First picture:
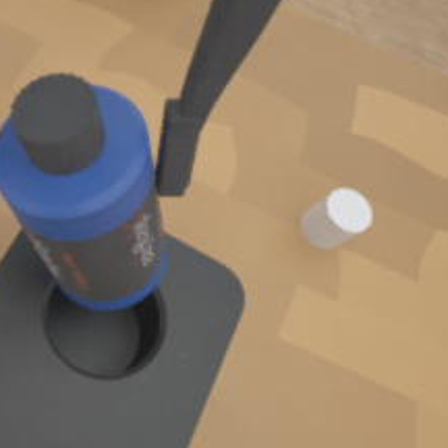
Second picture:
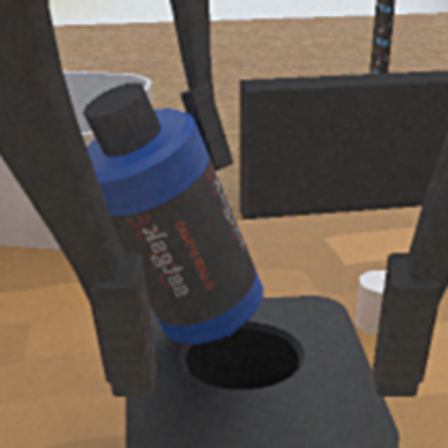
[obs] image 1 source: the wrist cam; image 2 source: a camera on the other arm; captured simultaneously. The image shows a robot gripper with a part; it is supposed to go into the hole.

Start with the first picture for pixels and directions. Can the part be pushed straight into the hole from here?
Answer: Not yet. Tilt the part's upper end 20.1 deg to the right and 5.8 deg toward the bottom of the picture, pivoting on its lower end. Shift the part 0.0165 m toward the bottom of the picture. Then push it straight in.
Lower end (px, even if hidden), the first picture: (109, 257)
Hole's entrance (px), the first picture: (105, 314)
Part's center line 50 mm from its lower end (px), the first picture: (78, 174)
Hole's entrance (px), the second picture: (242, 353)
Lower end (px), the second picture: (214, 310)
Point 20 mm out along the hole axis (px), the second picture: (242, 300)
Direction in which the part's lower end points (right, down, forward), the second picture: [0.33, 0.66, 0.67]
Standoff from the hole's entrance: 0.0084 m
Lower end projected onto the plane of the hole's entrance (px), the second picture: (215, 332)
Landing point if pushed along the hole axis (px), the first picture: (104, 265)
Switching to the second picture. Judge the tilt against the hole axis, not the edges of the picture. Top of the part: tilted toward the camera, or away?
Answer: Toward
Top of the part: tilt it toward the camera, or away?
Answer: Away
